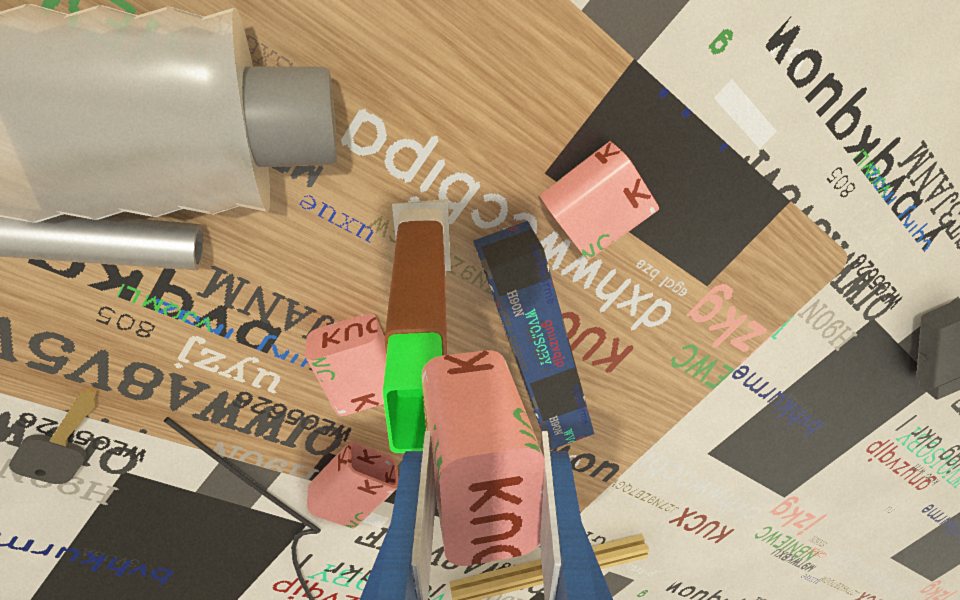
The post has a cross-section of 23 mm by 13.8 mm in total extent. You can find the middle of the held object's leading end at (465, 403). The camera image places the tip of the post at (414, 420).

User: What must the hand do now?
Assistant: Swing the held object's back end 7° to the left and 6° away from the viewer, pivoting on its leading end. Shift the held object 12 mm to the left and 8 mm away from the viewer. Then push it straight on.
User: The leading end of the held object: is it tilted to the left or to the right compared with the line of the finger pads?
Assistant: left
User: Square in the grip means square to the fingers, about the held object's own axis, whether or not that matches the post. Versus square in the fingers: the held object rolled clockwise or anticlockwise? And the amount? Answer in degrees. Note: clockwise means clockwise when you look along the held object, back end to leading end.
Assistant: anticlockwise, 1°
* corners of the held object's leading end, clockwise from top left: (420, 357), (505, 347), (505, 443), (428, 455)
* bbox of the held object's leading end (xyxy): [420, 347, 505, 455]
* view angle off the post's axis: 46°
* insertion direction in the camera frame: [-0.07, -0.55, 0.83]
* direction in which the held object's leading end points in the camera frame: [-0.20, -0.46, 0.87]
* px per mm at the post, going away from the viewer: 2.9
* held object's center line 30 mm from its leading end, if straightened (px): (472, 515)
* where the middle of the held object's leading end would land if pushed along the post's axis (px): (465, 394)
